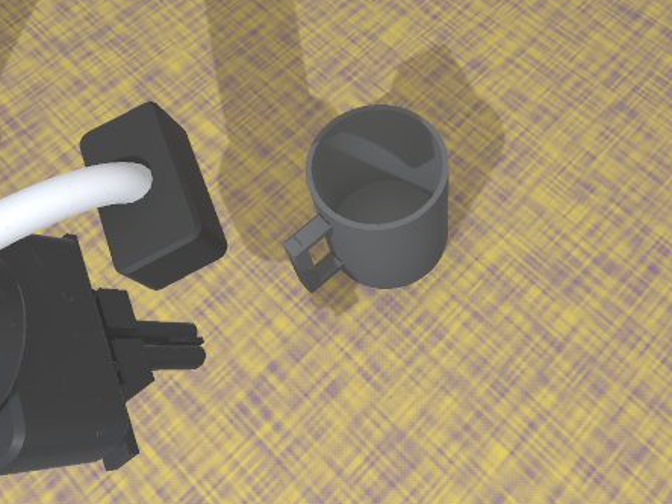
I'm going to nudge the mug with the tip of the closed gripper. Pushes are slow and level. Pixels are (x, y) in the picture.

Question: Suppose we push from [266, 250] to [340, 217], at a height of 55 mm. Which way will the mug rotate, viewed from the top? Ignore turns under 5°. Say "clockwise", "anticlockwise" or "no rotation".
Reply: no rotation
